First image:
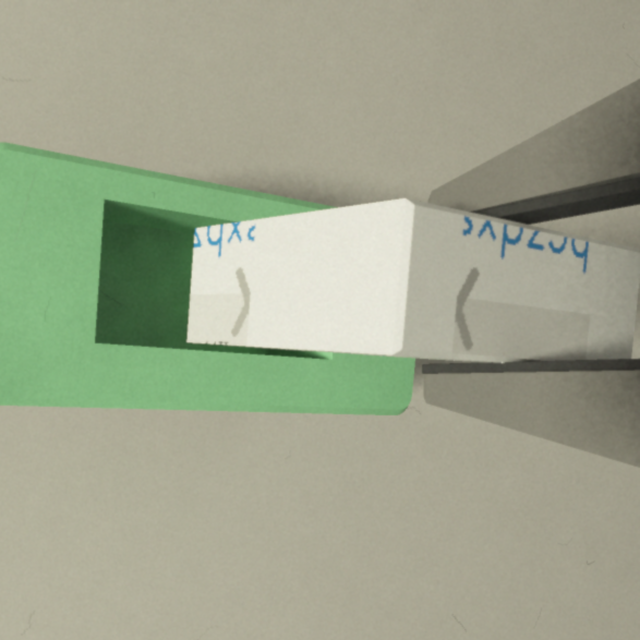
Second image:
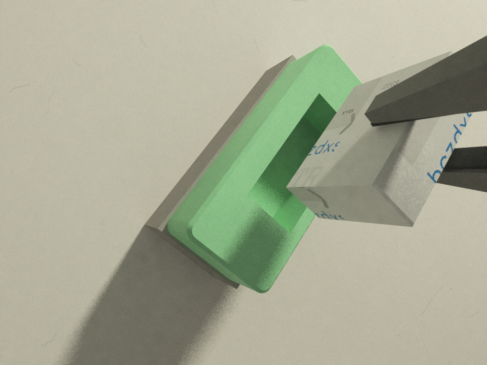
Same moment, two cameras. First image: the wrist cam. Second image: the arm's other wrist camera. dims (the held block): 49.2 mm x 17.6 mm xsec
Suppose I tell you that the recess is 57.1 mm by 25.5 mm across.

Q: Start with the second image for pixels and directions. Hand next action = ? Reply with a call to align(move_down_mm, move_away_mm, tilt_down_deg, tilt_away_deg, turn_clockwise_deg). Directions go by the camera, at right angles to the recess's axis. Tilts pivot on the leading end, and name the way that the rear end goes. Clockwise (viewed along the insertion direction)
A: align(2.2, 1.7, 0, 1, 0)
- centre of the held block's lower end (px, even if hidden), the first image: [306, 299]
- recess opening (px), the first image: [228, 286]
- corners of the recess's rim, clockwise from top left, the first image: [104, 199], [341, 239], [332, 359], [94, 343]
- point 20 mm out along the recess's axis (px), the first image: [298, 283]
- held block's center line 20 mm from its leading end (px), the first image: [399, 297]
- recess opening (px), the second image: [305, 161]
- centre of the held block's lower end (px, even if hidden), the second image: [336, 150]
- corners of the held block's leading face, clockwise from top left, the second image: [353, 89], [378, 118], [317, 215], [287, 187]
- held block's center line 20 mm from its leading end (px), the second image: [375, 144]
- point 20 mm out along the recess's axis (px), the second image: [336, 156]
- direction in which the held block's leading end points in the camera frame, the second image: [-0.43, 0.03, 0.90]
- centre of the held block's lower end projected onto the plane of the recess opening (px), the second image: [301, 156]
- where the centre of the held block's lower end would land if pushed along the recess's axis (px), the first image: [227, 301]
